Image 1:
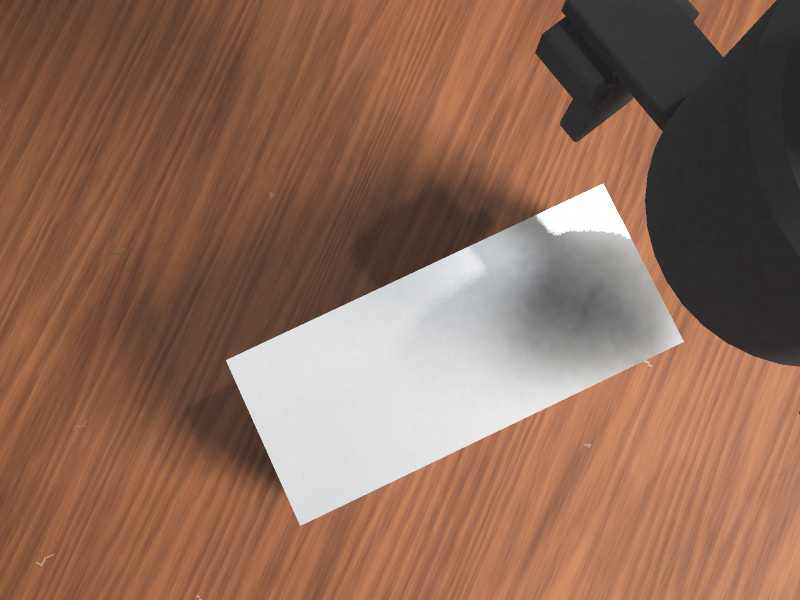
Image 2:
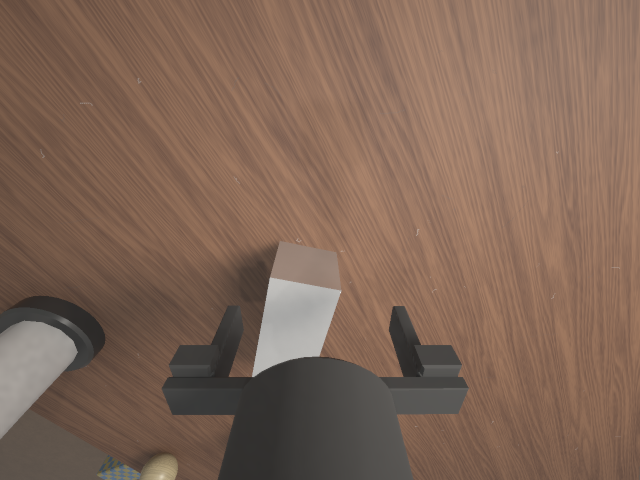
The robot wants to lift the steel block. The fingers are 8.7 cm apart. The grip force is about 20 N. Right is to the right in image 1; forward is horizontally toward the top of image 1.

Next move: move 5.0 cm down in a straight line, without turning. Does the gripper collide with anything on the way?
No.
